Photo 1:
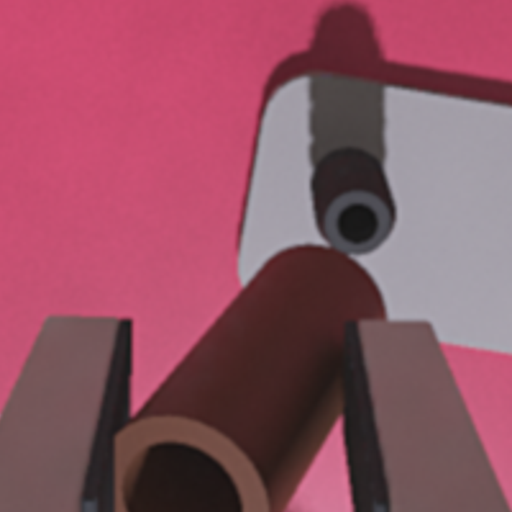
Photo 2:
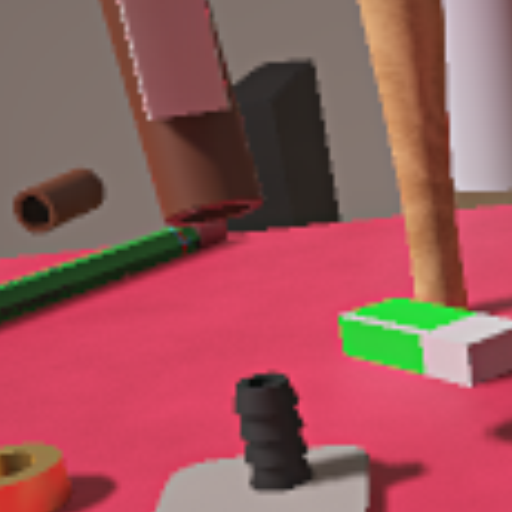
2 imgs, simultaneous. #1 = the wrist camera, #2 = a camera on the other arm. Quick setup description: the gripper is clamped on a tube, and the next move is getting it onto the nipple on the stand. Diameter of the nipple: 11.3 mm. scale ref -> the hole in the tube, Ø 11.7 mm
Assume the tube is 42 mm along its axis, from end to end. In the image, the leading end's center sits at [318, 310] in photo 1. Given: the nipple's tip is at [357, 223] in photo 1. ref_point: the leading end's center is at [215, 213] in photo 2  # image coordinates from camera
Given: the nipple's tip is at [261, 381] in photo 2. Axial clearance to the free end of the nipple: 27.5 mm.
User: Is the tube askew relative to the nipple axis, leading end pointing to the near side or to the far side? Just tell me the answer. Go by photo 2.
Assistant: near side
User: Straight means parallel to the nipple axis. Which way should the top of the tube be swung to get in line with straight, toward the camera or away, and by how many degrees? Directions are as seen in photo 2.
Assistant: Toward the camera, 19°
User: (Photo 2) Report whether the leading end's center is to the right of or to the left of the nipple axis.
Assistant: left
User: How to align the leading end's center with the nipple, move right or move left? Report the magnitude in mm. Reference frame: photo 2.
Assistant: right, 1.8 mm
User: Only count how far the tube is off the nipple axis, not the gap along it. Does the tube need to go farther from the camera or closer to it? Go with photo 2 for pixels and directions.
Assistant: Closer to the camera, by 6.4 mm.
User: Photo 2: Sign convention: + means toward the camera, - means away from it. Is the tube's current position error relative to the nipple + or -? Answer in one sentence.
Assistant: The error is -.
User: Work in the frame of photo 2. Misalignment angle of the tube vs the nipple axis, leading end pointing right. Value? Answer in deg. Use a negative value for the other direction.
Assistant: 4
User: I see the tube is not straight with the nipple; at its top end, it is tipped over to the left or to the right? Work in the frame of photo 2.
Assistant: It is tipped to the left.
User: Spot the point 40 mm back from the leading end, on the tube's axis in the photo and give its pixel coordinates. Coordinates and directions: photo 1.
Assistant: [191, 487]
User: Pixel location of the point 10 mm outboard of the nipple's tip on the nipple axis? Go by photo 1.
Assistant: [363, 247]
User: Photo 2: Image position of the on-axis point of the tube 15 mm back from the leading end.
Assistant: [188, 121]
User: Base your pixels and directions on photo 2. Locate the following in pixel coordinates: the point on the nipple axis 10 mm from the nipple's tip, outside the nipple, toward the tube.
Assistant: [250, 324]
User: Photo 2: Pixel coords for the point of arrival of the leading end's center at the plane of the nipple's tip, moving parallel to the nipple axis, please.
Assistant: [248, 372]
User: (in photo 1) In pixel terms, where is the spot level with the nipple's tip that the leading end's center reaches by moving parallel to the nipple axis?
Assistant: [309, 236]
